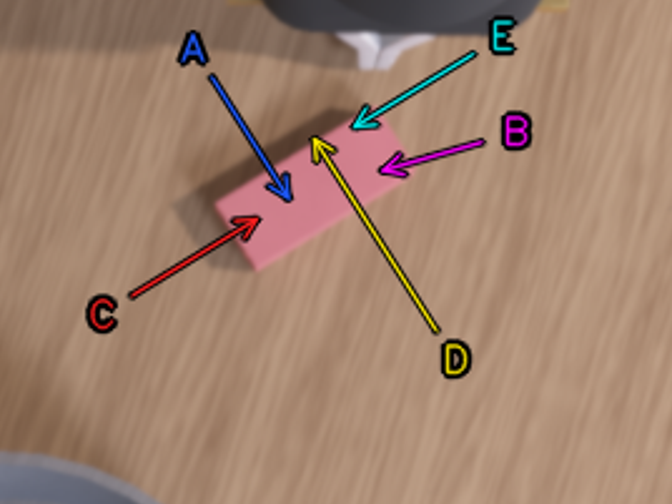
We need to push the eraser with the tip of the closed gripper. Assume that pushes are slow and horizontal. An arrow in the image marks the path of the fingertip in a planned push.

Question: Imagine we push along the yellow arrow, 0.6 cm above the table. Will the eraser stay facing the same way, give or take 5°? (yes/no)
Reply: no

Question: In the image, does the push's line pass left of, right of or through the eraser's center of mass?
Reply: Right of it

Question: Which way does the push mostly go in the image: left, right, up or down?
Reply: up

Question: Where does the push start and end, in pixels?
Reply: From (436, 330) to (314, 139)
